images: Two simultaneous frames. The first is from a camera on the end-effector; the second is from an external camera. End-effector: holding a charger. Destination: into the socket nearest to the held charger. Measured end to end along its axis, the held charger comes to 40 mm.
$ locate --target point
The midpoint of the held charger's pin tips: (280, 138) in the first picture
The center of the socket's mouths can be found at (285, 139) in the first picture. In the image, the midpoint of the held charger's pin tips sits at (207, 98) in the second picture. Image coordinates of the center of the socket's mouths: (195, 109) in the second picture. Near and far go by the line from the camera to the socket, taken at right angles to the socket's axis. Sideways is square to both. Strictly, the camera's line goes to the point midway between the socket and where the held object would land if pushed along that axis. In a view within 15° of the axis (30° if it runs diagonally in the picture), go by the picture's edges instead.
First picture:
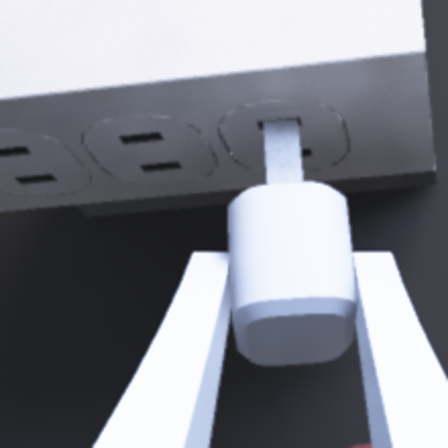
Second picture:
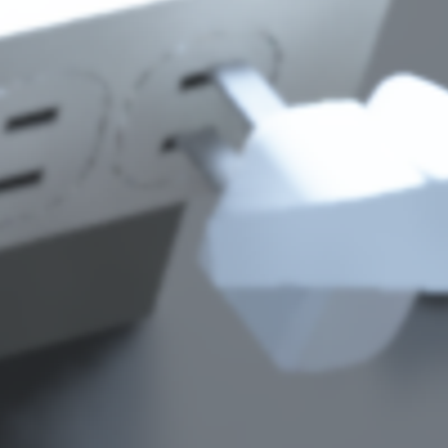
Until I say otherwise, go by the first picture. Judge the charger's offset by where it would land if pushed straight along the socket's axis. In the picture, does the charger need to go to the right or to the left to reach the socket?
It needs to go to the right.
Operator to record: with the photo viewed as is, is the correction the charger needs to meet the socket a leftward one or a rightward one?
Rightward
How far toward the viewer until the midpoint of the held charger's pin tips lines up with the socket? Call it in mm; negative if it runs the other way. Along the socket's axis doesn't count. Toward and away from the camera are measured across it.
-4.1
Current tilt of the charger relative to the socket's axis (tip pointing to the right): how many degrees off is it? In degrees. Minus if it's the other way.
-2.9
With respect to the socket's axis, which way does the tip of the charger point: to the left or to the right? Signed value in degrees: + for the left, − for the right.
2.9
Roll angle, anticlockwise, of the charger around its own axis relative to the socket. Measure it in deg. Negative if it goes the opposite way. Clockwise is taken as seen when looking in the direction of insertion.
-9.9
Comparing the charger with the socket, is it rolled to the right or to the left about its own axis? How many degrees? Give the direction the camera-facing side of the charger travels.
right, 9.9°
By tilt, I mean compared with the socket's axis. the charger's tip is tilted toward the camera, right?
no
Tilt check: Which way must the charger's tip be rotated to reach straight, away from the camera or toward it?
The tip must be rotated 2.6° toward the camera.
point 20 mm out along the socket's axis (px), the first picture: (287, 233)
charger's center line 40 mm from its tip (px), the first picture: (296, 339)
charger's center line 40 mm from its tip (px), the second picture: (370, 298)
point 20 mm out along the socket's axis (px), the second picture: (265, 210)
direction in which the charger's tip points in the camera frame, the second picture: [-0.44, -0.64, 0.63]
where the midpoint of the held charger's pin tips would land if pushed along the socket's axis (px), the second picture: (201, 89)
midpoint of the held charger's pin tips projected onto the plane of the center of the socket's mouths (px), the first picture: (280, 129)
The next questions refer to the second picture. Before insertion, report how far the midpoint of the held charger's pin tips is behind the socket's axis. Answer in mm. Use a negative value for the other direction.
-3.6
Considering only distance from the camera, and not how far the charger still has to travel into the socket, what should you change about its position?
Move it farther from the camera
